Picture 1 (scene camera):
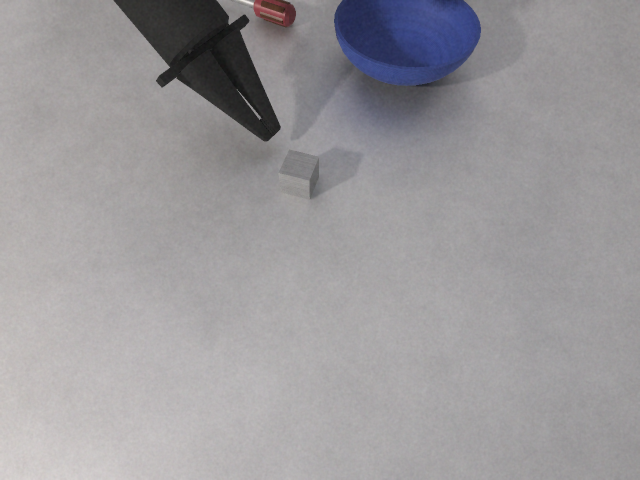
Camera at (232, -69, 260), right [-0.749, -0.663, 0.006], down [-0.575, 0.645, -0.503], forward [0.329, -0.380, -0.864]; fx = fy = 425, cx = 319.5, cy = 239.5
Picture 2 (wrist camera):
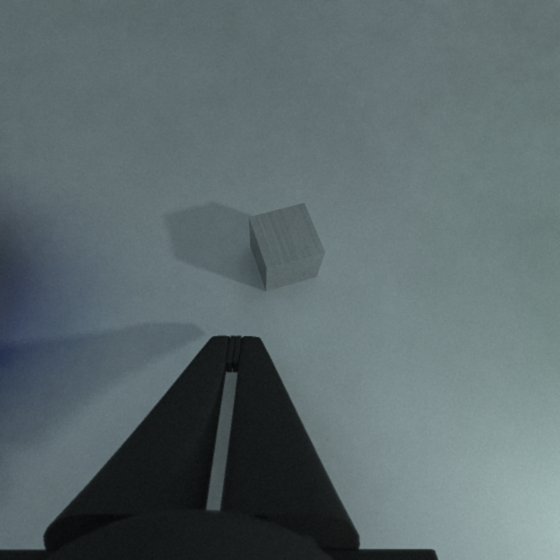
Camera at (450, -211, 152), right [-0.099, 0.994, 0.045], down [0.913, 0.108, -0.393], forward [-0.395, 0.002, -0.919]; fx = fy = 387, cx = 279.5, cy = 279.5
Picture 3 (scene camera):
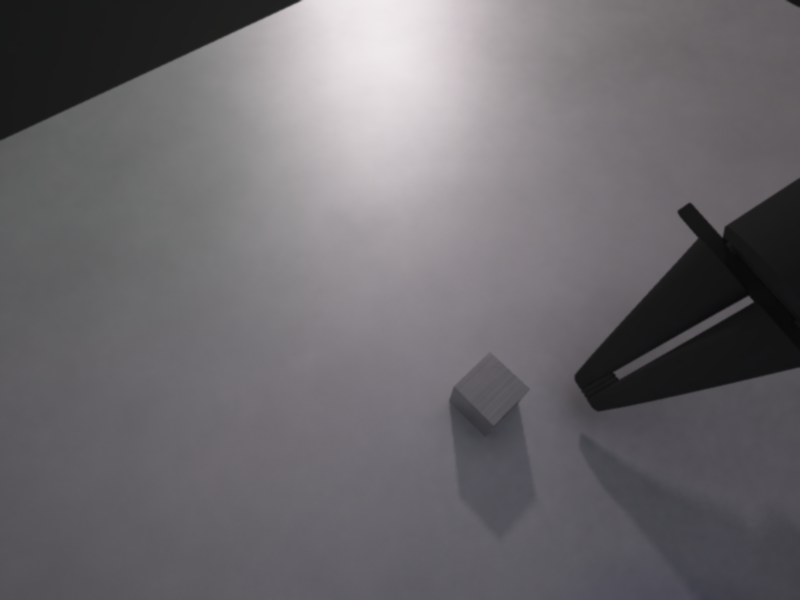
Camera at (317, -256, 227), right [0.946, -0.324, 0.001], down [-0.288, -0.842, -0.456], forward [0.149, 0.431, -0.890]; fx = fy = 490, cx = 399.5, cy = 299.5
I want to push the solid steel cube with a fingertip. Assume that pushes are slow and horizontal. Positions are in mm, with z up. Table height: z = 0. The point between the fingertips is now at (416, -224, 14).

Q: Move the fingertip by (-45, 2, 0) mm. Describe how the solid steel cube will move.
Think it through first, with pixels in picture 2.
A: The push goes from (236, 340) to (257, 232).
In picture 2, it goes mostly up.
The center of mass is at (284, 248).
The push's line passes left of the center of mass.
Pushing up, left of the center of mass, turns it clockwise.
Answer: It slides, and turns clockwise by about 35° (seen from above).
